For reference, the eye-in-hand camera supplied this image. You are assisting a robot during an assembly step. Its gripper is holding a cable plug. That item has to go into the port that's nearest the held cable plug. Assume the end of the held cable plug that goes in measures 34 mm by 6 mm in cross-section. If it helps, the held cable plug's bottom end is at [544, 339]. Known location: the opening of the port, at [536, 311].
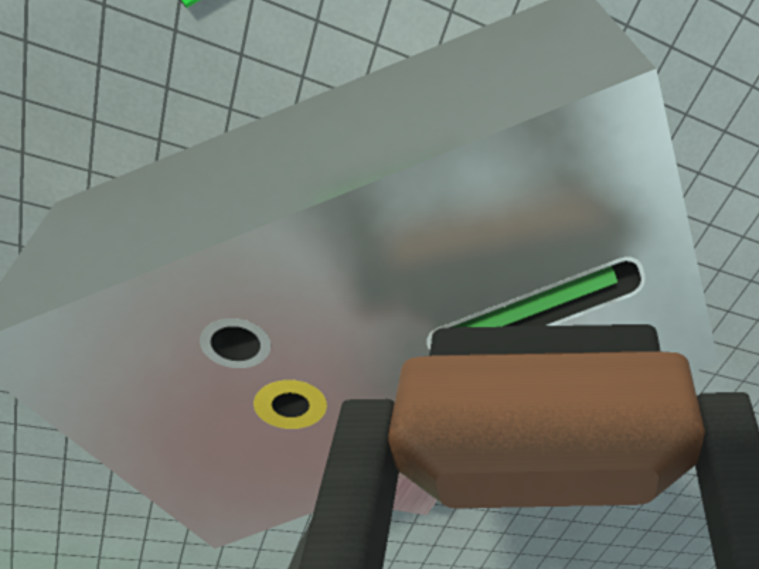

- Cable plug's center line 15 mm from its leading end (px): [546, 415]
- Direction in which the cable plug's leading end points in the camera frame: [-0.02, -0.69, 0.72]
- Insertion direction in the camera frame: [-0.19, -0.64, 0.74]
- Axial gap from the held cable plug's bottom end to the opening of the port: 5.7 mm
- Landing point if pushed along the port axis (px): [538, 316]
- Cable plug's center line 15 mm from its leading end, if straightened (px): [565, 409]
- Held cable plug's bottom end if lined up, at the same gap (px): [542, 334]

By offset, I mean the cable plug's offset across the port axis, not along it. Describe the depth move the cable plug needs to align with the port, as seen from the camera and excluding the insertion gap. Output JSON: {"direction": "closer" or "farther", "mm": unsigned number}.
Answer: {"direction": "closer", "mm": 1.0}

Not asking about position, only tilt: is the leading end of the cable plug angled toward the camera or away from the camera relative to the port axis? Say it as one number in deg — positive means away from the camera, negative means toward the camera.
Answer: -1

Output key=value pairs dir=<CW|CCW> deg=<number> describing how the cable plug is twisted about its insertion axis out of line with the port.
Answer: dir=CW deg=17

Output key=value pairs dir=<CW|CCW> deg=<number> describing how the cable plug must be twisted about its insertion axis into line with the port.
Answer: dir=CCW deg=17
